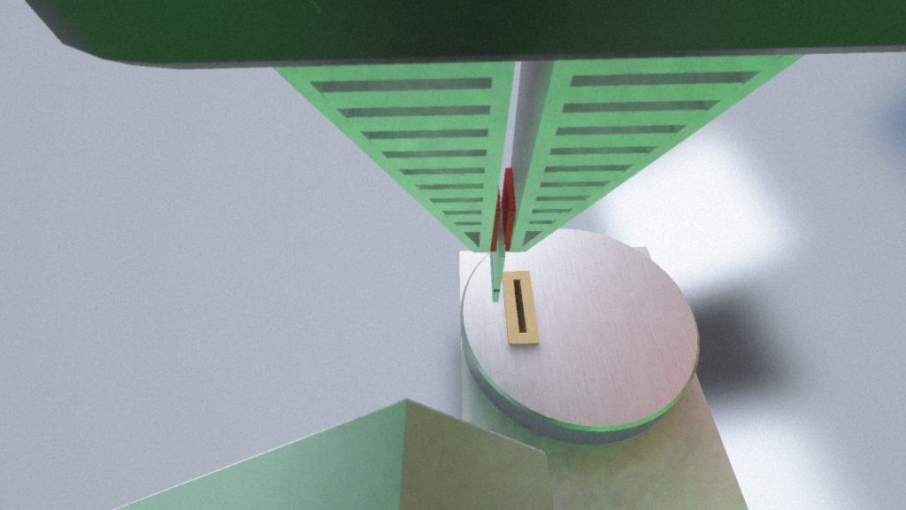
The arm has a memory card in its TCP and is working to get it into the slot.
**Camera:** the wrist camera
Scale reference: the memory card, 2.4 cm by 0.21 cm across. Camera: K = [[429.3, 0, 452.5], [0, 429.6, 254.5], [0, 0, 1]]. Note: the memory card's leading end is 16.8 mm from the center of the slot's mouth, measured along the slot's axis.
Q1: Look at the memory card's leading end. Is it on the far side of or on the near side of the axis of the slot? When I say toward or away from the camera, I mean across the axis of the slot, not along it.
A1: far side
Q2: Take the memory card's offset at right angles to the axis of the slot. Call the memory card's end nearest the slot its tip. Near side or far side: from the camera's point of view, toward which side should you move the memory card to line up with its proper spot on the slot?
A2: Near side
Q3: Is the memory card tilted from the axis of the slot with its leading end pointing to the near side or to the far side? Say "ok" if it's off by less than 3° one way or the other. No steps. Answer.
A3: far side
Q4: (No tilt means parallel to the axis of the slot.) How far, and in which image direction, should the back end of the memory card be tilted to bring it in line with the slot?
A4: 2° to the left
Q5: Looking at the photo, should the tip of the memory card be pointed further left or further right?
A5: It should be pointed further right.
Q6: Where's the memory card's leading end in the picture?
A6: [493, 272]
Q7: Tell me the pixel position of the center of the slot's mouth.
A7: [519, 304]
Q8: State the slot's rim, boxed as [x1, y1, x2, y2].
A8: [513, 279, 526, 332]
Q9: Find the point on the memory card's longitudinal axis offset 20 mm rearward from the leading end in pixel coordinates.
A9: [496, 243]
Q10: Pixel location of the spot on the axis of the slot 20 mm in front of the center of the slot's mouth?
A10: [524, 273]
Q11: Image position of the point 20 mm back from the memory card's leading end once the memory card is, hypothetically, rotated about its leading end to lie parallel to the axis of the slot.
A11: [495, 235]
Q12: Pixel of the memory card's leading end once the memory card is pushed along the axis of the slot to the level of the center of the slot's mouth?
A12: [491, 298]
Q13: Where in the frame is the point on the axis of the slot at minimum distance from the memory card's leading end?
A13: [523, 279]
